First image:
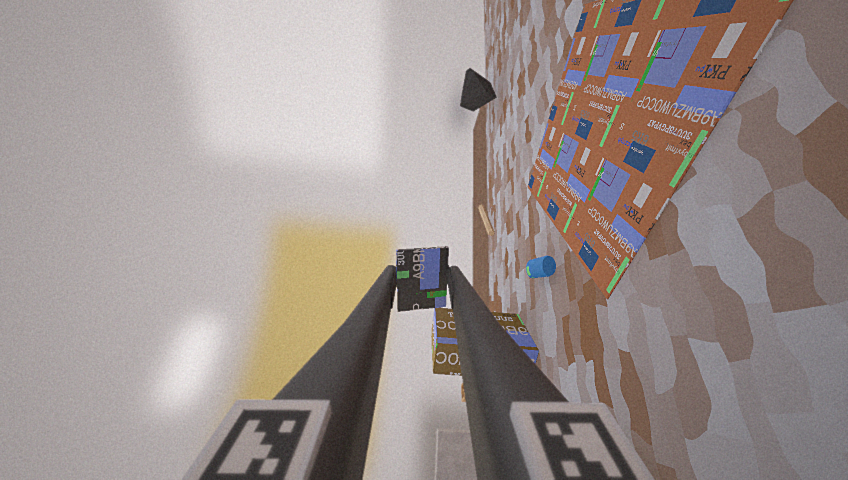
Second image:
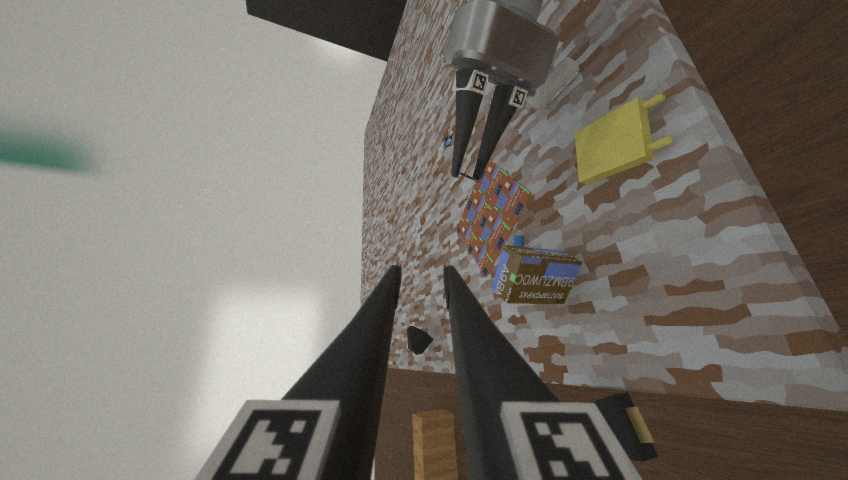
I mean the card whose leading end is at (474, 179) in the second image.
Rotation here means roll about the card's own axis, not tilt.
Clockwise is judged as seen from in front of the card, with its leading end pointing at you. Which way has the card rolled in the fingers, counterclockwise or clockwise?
Clockwise

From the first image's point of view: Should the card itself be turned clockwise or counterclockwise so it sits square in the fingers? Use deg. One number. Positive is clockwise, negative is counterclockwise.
11.4
